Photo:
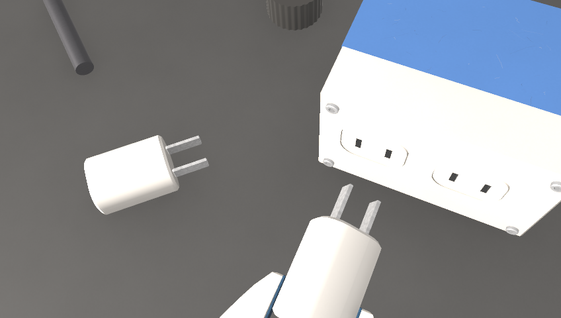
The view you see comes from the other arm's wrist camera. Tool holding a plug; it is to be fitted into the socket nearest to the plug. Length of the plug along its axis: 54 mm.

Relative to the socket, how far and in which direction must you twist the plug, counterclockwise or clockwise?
Twist it 25.4° counterclockwise.

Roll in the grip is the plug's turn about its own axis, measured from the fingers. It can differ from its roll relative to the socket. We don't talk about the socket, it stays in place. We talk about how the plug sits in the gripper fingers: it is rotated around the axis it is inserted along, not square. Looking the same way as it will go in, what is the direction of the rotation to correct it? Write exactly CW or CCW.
CCW

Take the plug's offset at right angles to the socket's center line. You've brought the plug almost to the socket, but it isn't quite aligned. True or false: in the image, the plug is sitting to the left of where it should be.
False

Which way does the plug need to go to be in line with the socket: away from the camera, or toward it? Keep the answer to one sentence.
It needs to go away from the camera.
